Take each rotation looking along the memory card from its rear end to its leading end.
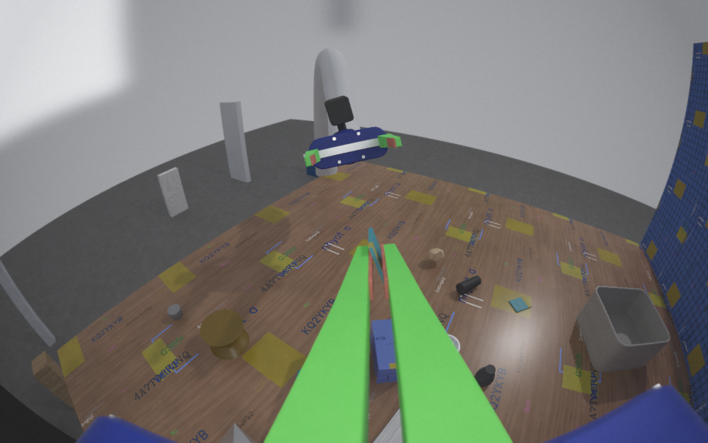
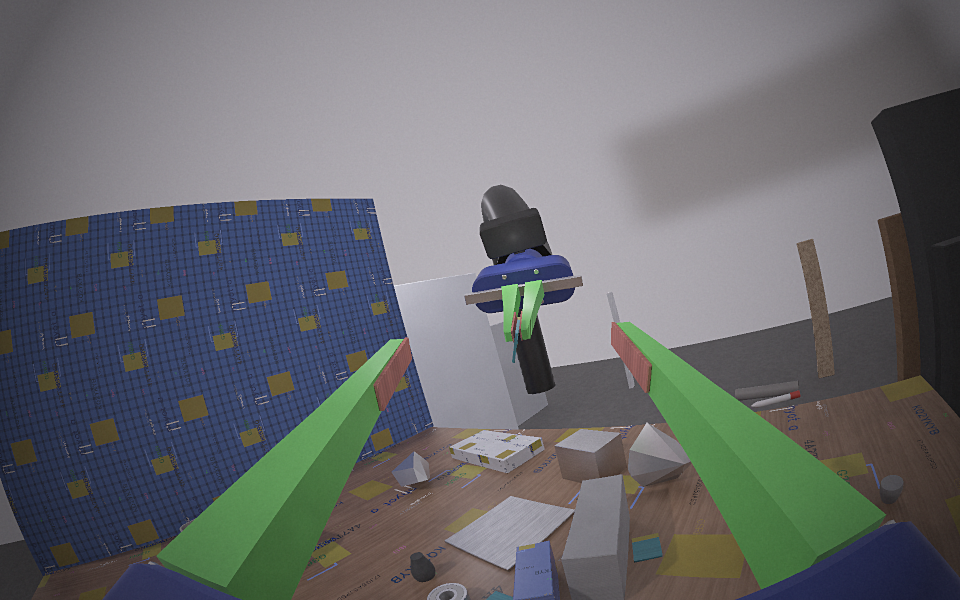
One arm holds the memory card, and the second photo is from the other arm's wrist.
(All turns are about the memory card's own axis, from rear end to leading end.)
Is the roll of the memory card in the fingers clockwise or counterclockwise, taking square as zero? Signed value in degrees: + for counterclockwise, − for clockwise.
16

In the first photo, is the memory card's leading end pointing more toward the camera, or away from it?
away
